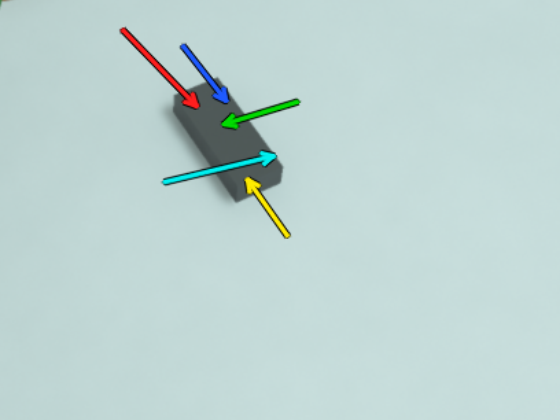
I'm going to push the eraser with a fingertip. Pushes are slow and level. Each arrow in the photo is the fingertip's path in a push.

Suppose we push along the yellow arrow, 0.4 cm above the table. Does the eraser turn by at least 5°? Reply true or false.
false
